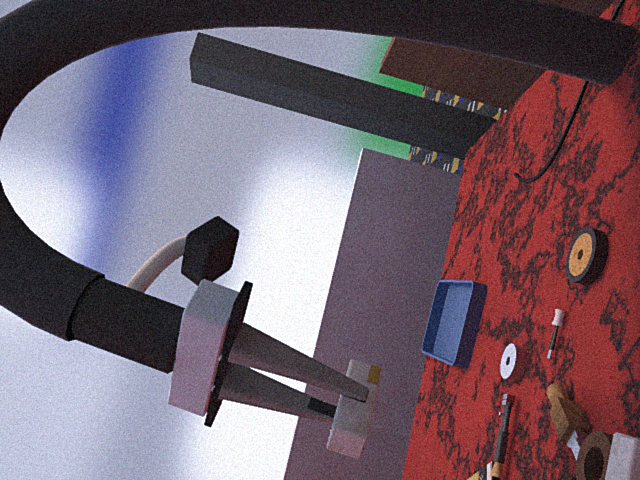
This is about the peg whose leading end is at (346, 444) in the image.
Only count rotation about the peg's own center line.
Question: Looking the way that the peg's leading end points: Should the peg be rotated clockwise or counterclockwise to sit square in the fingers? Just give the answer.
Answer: counterclockwise
